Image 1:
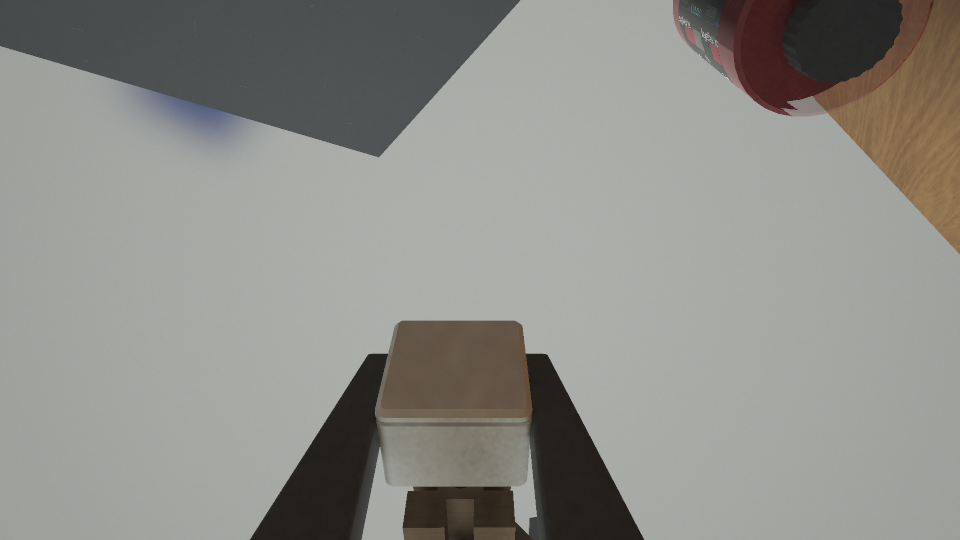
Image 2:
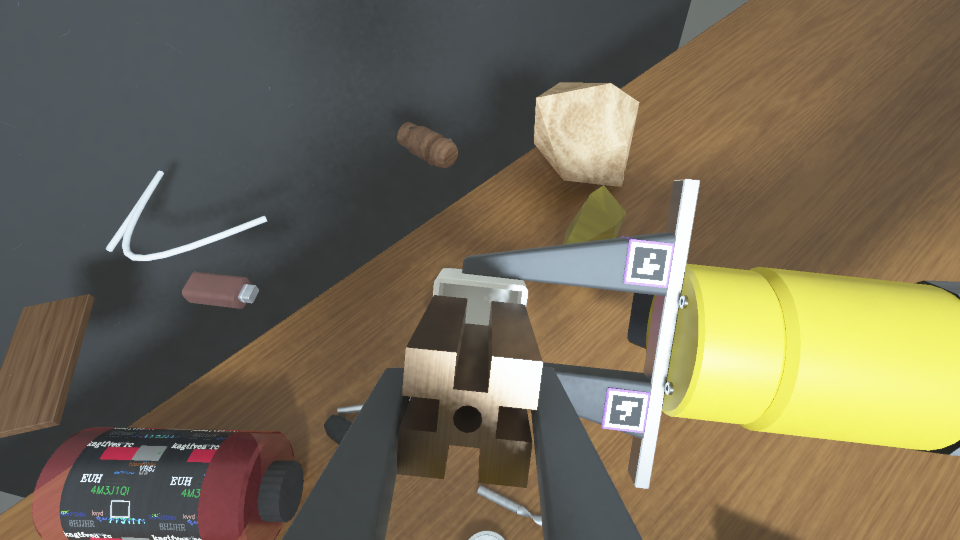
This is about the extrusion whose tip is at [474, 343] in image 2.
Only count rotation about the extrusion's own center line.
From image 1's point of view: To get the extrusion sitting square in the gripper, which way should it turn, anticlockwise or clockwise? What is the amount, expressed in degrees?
Clockwise, 7°
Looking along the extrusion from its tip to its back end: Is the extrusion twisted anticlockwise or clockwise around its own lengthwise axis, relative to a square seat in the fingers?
Anticlockwise
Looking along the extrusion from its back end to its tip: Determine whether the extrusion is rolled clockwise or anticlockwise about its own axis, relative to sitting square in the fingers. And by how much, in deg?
Clockwise, 7°
